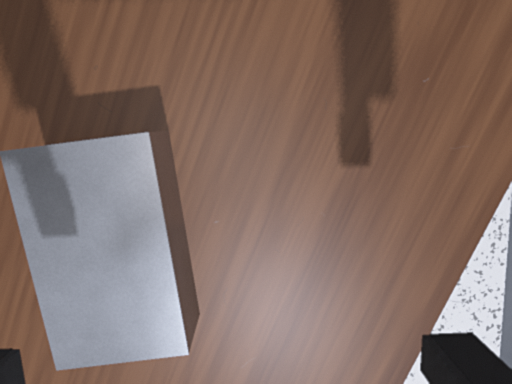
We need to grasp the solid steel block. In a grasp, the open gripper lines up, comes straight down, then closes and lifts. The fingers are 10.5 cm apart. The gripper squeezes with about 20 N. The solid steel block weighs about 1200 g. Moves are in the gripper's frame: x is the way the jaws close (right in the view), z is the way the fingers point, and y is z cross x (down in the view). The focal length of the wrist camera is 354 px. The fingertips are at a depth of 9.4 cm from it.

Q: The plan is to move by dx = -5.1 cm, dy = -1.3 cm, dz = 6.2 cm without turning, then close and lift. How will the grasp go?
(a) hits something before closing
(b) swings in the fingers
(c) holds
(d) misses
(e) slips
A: c

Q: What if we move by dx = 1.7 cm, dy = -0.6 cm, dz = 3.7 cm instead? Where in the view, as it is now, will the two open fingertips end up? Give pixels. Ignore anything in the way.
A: [132, 282] and [419, 272]

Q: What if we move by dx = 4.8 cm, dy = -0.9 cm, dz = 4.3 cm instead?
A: [218, 263] and [494, 254]

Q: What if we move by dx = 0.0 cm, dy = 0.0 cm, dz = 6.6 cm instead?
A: [117, 267] and [351, 259]

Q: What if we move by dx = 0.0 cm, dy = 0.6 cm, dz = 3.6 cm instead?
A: [88, 315] and [373, 305]

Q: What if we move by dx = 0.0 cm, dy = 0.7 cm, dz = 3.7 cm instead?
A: [89, 316] and [373, 306]
